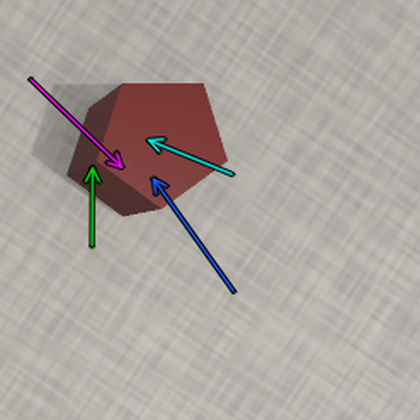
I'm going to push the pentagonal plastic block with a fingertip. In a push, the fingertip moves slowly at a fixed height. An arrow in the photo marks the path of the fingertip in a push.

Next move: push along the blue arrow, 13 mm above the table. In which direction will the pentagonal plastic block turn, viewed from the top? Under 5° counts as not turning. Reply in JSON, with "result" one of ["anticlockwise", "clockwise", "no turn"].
{"result": "no turn"}
